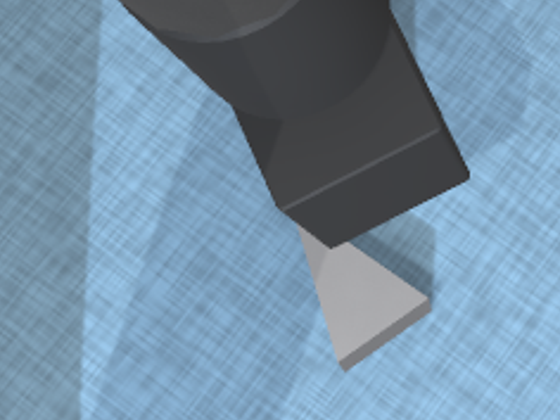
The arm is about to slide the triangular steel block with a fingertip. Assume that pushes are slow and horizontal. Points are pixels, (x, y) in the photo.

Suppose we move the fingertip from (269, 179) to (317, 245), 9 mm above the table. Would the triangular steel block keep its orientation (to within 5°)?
Yes
